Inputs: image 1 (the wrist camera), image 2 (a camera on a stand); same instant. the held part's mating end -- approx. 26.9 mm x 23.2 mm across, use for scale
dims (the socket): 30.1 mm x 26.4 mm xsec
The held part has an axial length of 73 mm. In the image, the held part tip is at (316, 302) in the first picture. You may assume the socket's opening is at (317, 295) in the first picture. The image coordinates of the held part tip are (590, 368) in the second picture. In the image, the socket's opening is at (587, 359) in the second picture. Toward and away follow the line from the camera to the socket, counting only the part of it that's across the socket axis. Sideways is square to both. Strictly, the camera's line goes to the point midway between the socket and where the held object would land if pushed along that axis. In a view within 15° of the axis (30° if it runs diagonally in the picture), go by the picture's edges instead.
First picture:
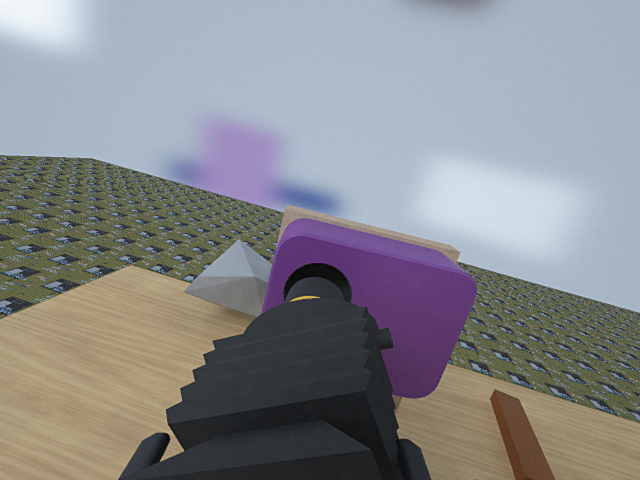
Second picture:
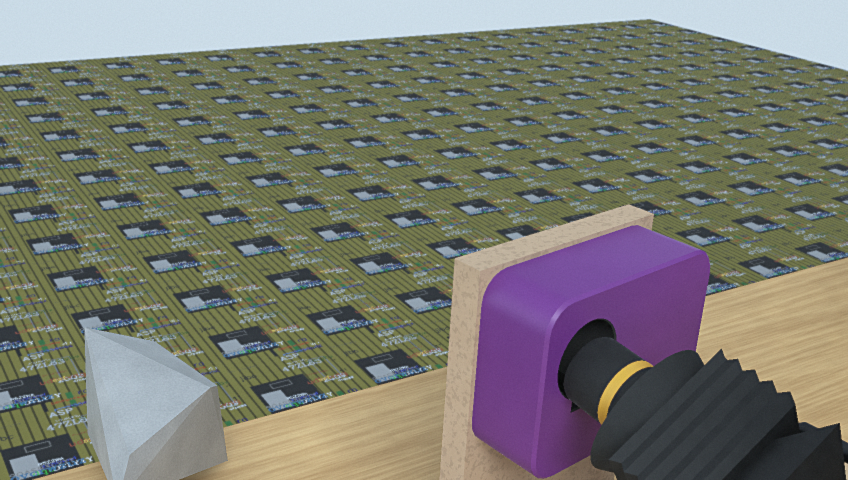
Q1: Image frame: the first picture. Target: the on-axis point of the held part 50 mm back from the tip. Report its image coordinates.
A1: (292, 412)
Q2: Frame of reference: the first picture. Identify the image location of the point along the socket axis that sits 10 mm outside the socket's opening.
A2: (317, 307)
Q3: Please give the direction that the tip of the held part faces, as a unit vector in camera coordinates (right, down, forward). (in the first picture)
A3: [0.10, -0.33, 0.94]
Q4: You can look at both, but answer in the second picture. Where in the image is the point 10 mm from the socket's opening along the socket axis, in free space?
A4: (613, 373)
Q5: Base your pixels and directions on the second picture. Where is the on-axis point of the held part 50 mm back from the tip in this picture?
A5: (717, 461)
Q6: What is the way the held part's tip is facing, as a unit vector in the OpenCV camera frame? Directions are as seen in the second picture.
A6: [-0.58, -0.42, 0.70]
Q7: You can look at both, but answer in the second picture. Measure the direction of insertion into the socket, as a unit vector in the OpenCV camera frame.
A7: [-0.65, -0.32, 0.69]
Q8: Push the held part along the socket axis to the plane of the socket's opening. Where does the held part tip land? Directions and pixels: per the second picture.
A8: (586, 366)
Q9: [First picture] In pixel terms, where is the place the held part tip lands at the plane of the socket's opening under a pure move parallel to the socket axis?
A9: (316, 300)
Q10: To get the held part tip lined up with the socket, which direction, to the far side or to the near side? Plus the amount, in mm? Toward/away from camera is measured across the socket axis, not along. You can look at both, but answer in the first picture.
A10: near side, 2.3 mm
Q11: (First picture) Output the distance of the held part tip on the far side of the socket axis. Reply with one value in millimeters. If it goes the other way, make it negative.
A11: +2.3
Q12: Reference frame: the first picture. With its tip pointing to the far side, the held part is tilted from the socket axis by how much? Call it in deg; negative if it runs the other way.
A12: -4
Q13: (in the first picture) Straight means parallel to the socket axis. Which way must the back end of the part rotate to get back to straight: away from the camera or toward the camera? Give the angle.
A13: Toward the camera, 4°
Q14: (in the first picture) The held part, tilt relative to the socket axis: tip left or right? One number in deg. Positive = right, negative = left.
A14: +6
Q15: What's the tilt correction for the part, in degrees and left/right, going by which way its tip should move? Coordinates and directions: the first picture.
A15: 6° left
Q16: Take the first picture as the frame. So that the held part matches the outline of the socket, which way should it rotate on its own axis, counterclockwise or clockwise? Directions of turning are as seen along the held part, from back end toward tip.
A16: clockwise
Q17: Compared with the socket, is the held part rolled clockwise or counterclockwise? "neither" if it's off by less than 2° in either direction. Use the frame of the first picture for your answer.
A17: counterclockwise
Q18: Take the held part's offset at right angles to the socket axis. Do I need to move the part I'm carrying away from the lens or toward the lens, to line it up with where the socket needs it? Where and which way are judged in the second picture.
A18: I need to move it toward the lens.
